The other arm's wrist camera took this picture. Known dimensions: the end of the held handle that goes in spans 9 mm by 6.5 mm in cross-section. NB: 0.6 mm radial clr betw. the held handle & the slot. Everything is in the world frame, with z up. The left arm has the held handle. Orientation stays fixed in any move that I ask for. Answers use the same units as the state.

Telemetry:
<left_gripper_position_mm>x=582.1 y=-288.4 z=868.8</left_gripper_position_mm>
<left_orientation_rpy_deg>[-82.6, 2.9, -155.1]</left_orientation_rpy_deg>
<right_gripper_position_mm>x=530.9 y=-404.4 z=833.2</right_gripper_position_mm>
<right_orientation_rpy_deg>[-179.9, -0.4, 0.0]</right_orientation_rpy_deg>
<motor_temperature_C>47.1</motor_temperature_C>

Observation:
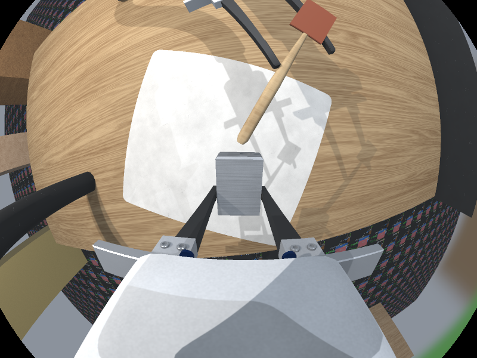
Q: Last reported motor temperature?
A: 47.1 C
